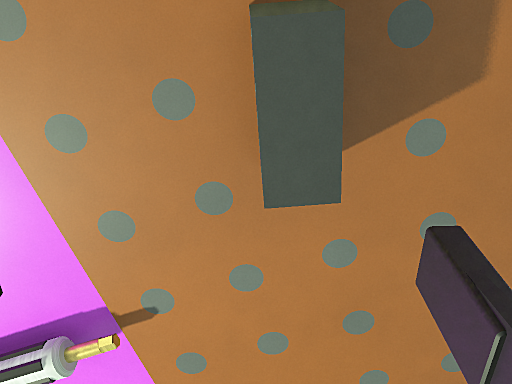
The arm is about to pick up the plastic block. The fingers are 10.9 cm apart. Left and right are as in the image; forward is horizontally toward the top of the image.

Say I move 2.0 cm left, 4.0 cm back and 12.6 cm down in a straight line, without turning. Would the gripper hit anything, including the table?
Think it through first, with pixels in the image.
Path of the gripper's tip: [209, 260] to [191, 180]
Height above the table: 12.1 cm to -0.5 cm
After 8.2 cm, a finger hits the plastic block at [340, 178].
Answer: Yes
